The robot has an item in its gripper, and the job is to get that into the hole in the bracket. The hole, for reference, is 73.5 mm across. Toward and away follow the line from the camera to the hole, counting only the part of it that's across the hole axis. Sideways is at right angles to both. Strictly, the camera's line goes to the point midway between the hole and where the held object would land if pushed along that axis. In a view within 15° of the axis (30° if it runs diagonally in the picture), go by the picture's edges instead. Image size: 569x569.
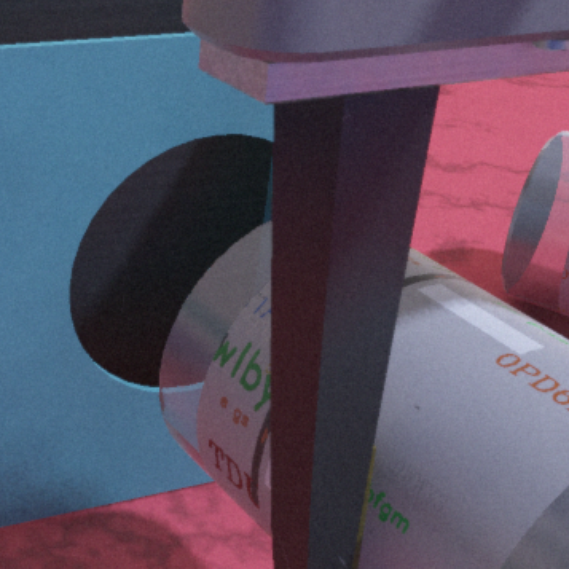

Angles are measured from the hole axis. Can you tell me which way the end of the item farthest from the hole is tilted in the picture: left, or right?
Right
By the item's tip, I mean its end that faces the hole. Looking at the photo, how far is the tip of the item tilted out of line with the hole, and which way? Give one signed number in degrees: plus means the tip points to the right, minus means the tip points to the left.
-5.7°
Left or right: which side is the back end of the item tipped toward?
Right
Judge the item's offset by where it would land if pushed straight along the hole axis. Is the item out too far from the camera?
No
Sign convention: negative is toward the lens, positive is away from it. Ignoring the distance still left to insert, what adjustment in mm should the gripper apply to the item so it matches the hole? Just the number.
4.8
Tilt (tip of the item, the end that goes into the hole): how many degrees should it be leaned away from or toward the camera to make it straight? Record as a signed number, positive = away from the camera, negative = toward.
6.3°
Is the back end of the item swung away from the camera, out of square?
Yes
